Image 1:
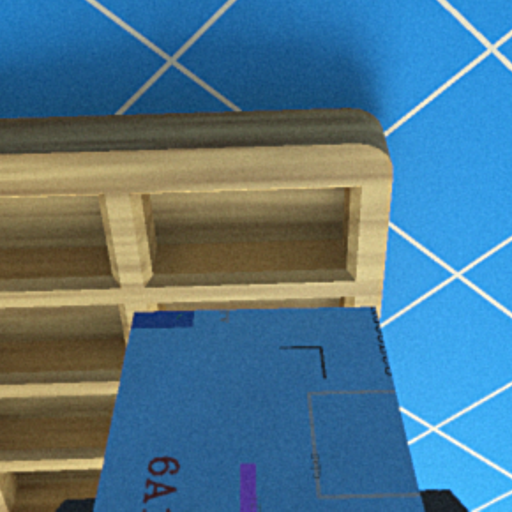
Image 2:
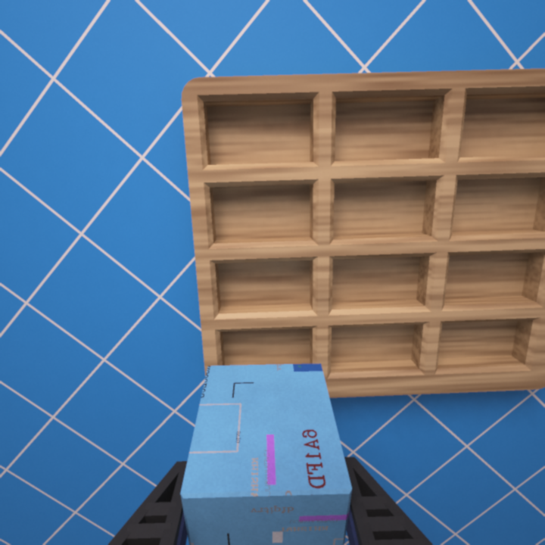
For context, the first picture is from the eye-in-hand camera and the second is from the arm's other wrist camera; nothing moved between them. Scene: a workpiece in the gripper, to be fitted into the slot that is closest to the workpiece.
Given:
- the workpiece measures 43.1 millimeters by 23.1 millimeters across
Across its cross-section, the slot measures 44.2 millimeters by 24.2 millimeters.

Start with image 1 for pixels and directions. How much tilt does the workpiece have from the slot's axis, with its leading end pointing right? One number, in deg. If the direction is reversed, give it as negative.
0
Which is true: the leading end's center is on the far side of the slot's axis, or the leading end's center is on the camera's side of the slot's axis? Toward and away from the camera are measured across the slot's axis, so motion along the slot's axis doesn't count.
Far side
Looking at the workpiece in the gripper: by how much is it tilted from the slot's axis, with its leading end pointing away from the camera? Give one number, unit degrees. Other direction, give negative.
+9
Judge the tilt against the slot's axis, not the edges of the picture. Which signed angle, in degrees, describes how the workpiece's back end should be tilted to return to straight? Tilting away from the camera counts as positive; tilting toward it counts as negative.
+9°
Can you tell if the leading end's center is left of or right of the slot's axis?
Right
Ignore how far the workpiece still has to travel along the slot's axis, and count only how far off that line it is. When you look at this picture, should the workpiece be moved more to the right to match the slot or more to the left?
left
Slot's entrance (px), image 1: (247, 239)
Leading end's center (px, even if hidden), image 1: (255, 355)
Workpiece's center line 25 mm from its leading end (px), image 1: (257, 474)
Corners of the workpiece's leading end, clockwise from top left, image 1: (139, 312), (370, 307), (365, 396), (147, 402)
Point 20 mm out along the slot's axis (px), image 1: (248, 312)
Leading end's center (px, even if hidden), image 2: (264, 386)
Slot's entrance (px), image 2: (267, 355)
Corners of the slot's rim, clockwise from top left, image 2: (219, 333), (313, 329), (313, 375), (222, 379)
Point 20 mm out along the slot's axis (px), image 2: (268, 378)
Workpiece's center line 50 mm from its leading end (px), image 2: (267, 521)
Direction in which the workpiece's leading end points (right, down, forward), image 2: [-0.02, -0.40, 0.91]
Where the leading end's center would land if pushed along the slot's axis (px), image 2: (264, 351)
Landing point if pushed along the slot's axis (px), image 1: (254, 244)
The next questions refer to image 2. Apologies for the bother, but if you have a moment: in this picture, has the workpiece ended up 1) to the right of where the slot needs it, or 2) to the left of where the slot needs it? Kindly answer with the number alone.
2
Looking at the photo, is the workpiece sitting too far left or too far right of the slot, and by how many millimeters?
Too far left, 1.4 mm
